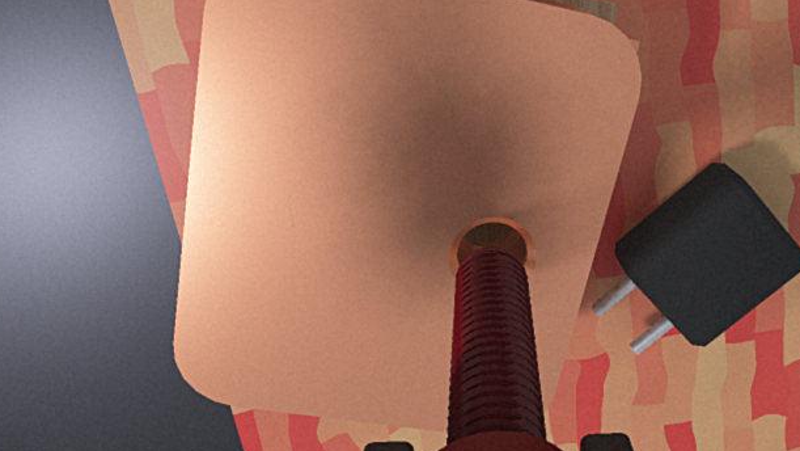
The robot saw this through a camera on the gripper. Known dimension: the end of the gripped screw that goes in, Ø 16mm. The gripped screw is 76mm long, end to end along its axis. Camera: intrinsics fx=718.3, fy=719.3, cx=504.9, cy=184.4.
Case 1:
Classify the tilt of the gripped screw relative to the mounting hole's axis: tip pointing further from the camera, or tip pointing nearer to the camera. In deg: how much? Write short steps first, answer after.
If it were straight, the gripped screw would be seen about 27° from end-on
It's seen about 31° from end-on
Its rear end leans 31 - 27 = 4° further from the camera, so its tip points nearer to the camera
So: Nearer, 4°

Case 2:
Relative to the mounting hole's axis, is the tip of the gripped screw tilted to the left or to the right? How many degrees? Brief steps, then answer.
Tip at (491, 276)
50 mm back along its center line: (497, 444)
If it were straight, that would be at (516, 422)
The difference has a component of 23.3 px to the left
At about 6.44 px/mm, that's 23.3 / 6.44 = 3.6 mm
Its rear end leans asin(3.6 / 50) = 4° that way, so its tip points to the right
So: Right, 4°

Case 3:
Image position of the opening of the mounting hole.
(493, 258)

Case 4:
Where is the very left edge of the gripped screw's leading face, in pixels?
(459, 281)

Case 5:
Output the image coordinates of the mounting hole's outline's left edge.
(457, 264)

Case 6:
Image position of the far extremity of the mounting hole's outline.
(498, 289)

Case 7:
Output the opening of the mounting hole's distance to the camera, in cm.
16.9 cm

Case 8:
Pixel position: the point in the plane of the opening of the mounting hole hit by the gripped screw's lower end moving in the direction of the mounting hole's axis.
(487, 255)
